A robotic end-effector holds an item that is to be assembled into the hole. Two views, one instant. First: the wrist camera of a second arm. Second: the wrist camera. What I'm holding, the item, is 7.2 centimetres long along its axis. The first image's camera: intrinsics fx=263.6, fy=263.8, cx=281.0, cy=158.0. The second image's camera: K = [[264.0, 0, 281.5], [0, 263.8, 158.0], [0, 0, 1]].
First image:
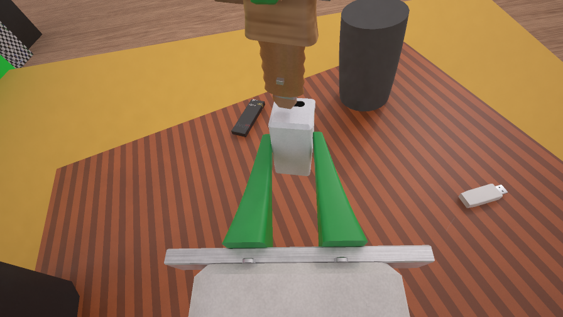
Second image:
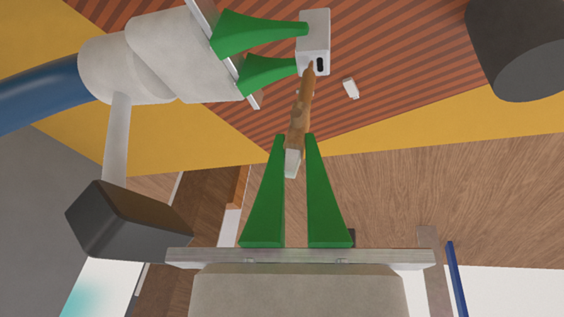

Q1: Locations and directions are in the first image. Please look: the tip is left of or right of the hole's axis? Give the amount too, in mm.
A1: left, 3.5 mm
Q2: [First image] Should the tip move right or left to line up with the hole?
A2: right
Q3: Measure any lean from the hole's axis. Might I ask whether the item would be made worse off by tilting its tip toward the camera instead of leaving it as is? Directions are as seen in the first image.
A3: No
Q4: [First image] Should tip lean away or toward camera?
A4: toward
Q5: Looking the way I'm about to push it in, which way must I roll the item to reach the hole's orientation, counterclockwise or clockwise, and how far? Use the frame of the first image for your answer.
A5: Counterclockwise, 6°.
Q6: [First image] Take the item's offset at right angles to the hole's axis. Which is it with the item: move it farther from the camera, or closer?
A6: Move it farther from the camera, 4.1 mm.
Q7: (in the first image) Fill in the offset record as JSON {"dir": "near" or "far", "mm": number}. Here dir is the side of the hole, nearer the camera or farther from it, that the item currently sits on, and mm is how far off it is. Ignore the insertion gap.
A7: {"dir": "near", "mm": 4.1}
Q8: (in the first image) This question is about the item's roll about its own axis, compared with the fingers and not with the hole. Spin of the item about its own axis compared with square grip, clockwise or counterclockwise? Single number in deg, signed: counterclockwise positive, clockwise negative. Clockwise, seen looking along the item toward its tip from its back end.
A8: 0
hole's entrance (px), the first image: (292, 103)
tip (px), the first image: (285, 106)
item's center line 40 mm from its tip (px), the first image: (280, 26)
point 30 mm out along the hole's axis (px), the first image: (290, 44)
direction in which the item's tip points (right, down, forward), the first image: [0.05, 0.48, 0.87]
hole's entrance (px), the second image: (319, 64)
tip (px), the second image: (311, 64)
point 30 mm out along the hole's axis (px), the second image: (318, 103)
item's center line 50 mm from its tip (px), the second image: (297, 136)
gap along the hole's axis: 2.0 mm
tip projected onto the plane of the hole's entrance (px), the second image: (311, 61)
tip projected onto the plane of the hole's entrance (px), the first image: (285, 109)
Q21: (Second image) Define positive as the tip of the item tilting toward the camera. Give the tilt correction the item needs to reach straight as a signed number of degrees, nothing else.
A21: -3
